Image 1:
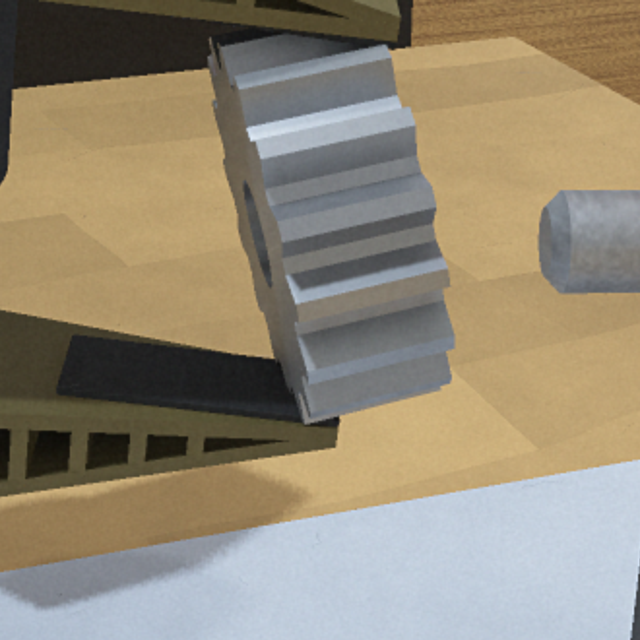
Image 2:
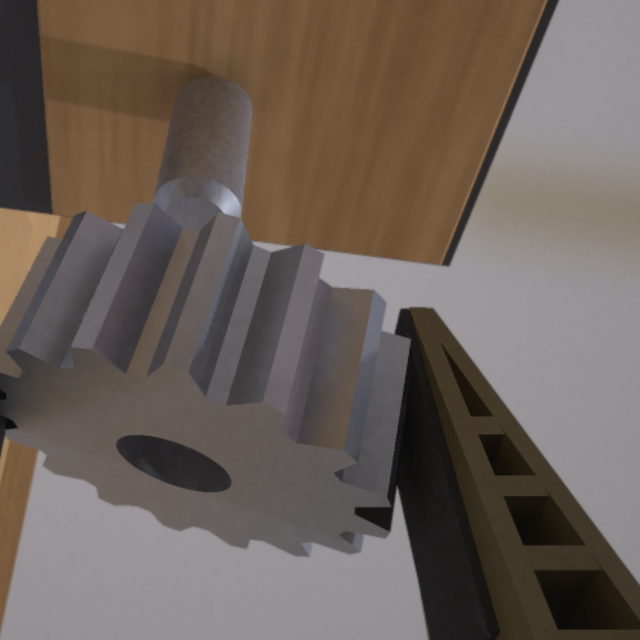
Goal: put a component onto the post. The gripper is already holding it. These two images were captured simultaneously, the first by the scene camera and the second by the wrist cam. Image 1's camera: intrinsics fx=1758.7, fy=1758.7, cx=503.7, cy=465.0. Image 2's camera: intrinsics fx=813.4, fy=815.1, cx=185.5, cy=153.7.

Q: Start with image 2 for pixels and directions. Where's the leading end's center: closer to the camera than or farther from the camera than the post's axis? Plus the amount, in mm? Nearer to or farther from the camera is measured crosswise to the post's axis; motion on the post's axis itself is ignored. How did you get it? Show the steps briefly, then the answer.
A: Image 2: leading end at (217, 328), post at (195, 219)
Image 1: leading end at (396, 202), post at (545, 242)
Let g be the gap along the axis, d the offset away from image 2's camera, and s the offset to the right in image 2
s ≈ 4.9 mm
In image 2 it looks 12.7 mm out along the axis: 0.72 g + 0.69 d - 0.02 s = 12.7
In image 1 it looks 18.2 mm out along the axis: 0.98 g - 0.18 d - 0.08 s = 18.2
Solving: g = 18.8 mm, d = -1.0 mm
Answer: closer, 1.0 mm

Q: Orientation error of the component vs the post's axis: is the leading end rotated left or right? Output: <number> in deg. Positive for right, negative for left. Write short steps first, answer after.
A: Leading end at (217, 328)
10 mm back along its center line: (193, 402)
If it were straight, that would be at (209, 399)
The difference has a component of 15.1 px left
At about 8.74 px/mm, that's 15.1 / 8.74 = 1.7 mm
Its back end leans asin(1.7 / 10) = 10° that way, so its leading end points right
Answer: 10

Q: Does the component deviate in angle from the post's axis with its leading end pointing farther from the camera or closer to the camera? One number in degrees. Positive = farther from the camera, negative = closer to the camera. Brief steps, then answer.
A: If it were straight, the component would be seen about 53° from end-on
It's seen about 62° from end-on
Its back end leans 62 - 53 = 9° farther from the camera, so its leading end points closer to the camera
Answer: -9

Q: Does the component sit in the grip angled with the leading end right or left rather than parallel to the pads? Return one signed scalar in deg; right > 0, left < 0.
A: 18
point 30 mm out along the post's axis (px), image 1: (304, 242)
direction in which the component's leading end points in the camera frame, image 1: [0.95, -0.25, 0.20]
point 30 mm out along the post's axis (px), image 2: (164, 408)
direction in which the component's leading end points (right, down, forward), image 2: [0.30, -0.72, 0.62]
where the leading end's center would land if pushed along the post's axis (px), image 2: (229, 219)
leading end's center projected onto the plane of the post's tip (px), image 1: (546, 202)

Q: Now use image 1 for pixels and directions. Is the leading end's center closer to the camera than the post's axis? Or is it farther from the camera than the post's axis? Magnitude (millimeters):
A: closer, 0.9 mm

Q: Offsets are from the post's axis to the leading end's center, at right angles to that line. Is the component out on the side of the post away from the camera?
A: No
